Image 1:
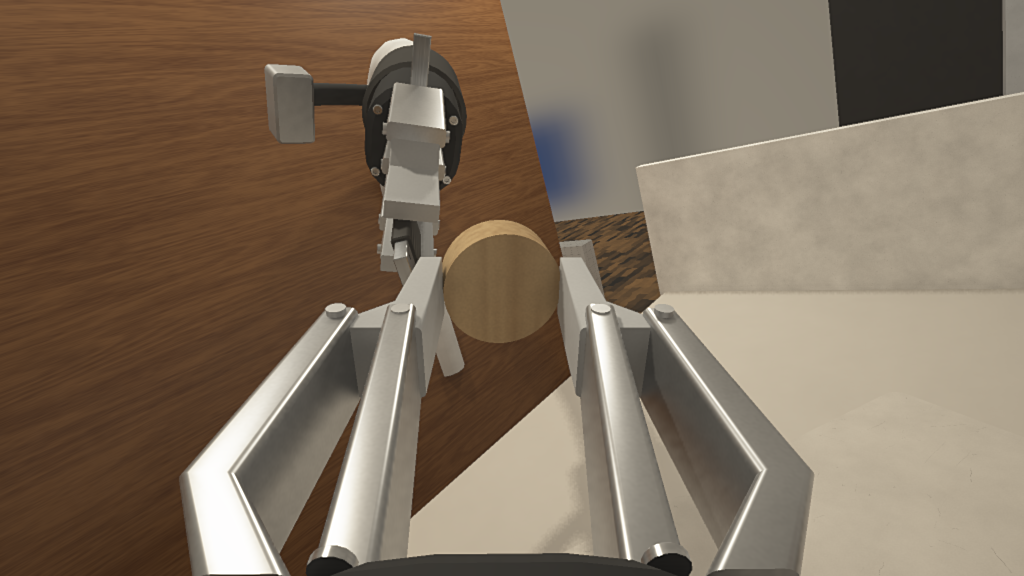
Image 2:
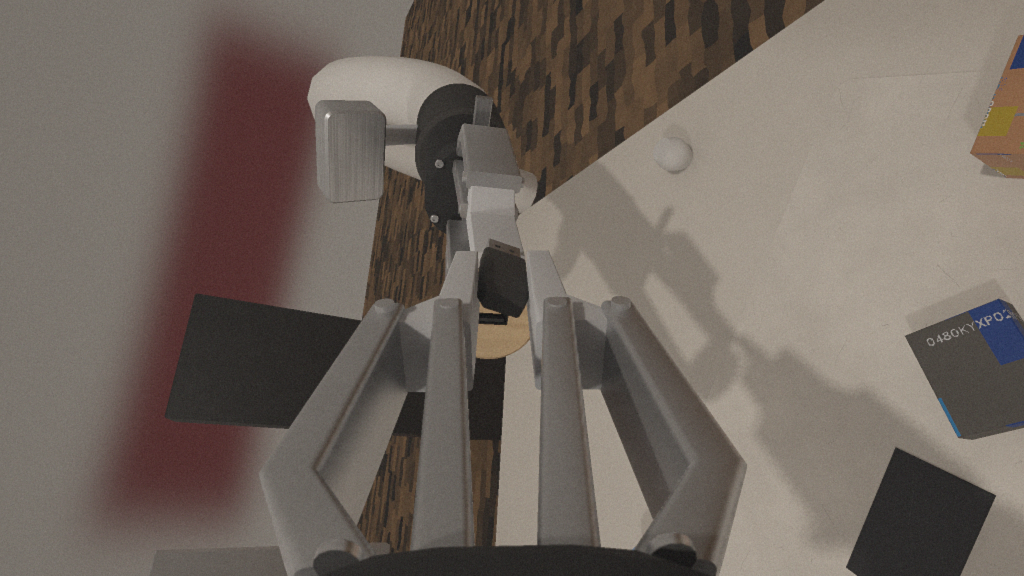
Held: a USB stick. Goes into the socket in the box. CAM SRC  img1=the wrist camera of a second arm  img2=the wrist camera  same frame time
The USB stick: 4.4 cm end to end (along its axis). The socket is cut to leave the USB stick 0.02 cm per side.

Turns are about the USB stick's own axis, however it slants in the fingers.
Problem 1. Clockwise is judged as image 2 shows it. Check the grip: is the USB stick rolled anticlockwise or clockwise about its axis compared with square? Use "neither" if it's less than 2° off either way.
Clockwise
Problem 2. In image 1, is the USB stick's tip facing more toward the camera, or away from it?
Toward
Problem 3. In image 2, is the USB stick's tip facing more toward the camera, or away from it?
Away
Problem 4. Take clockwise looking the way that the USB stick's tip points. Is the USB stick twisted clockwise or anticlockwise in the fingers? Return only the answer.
Clockwise
